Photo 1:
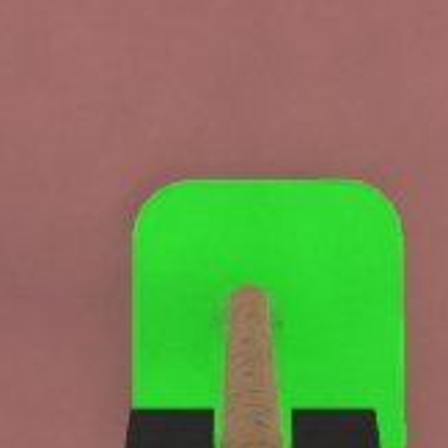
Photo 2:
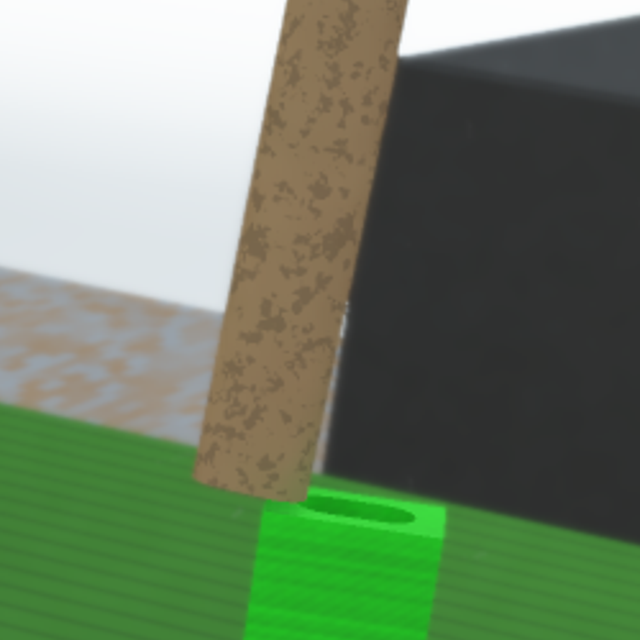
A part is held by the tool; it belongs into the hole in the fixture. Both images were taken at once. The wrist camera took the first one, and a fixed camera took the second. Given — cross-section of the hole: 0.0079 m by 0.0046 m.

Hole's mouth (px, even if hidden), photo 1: [246, 381]
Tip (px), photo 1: [247, 317]
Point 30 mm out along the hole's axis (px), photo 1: [241, 441]
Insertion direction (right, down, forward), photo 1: [0.01, 0.05, 1.00]
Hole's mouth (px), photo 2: [355, 509]
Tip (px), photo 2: [249, 487]
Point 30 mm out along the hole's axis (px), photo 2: [430, 39]
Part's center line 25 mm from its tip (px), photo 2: [326, 102]
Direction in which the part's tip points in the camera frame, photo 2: [-0.17, 0.93, 0.33]
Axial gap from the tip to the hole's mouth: 0.4 mm
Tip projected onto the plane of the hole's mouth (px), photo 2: [248, 492]
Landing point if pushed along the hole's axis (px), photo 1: [247, 316]
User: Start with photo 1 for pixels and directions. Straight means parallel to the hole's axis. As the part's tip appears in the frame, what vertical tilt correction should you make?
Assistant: Tip tilted down
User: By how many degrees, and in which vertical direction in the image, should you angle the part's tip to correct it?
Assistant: 3° down
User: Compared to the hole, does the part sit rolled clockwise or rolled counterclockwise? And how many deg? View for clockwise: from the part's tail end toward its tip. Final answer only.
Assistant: Clockwise, 4 degrees
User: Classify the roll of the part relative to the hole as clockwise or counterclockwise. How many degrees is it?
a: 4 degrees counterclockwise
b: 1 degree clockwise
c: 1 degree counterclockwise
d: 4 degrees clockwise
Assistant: d
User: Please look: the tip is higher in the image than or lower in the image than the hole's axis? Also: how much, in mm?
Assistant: Higher, 7.1 mm
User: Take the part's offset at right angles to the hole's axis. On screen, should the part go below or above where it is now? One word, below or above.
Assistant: below
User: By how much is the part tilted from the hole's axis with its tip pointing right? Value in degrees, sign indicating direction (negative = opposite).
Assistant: -1
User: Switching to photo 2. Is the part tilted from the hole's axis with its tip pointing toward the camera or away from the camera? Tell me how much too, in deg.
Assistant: Toward, 1 degree
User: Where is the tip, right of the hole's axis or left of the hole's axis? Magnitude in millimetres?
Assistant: Left, 7.0 mm
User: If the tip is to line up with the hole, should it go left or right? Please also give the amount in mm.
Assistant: Right, 7.0 mm
